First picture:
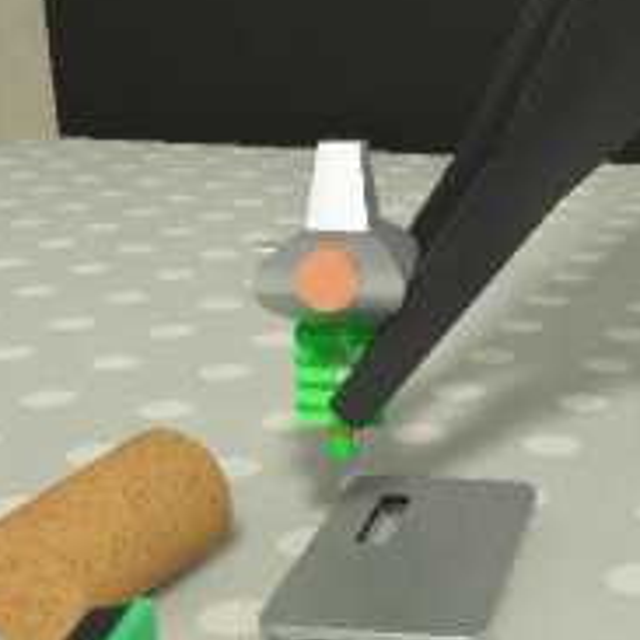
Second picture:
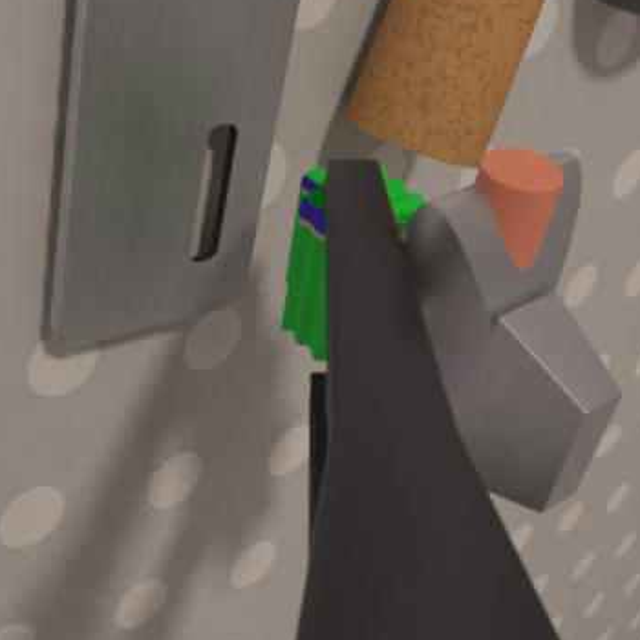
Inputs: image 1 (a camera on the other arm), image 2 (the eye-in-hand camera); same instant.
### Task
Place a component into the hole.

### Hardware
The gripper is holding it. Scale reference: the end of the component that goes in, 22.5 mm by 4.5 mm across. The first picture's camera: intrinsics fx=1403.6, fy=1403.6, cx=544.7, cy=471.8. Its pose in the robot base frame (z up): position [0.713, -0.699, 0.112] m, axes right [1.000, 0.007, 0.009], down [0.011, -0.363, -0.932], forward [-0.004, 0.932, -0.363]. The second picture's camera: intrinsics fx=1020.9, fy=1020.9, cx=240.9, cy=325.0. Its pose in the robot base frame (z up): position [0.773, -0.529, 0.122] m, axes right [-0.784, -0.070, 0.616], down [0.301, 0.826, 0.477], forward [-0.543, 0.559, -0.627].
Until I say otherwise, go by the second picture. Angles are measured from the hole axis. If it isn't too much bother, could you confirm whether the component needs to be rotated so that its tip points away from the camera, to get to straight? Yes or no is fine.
Yes
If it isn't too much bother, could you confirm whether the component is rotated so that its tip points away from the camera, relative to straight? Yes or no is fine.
No
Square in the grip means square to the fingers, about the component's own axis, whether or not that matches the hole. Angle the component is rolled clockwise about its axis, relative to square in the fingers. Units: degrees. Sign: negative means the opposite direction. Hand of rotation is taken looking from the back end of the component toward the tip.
7
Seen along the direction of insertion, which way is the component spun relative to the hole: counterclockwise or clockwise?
It's spun counterclockwise.
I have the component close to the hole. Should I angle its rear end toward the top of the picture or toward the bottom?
Top
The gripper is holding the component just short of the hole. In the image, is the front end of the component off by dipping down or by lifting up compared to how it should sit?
up
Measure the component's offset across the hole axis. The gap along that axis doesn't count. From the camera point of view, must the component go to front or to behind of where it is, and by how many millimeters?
To front, 5.9 mm
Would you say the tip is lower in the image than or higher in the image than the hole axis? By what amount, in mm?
Higher, 3.4 mm
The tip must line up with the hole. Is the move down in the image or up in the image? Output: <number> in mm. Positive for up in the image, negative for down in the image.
-3.4
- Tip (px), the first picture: (346, 444)
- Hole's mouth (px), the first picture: (384, 518)
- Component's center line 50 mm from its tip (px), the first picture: (343, 171)
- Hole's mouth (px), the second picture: (213, 195)
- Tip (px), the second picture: (303, 228)
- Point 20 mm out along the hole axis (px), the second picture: (294, 248)
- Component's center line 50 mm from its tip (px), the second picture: (548, 429)
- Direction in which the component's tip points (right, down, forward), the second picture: [-0.59, -0.57, 0.57]
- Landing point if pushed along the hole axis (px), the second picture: (245, 191)
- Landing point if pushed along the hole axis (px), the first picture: (349, 515)
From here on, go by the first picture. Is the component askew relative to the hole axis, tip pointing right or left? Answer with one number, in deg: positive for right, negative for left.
-2
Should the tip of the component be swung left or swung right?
It should be swung right.
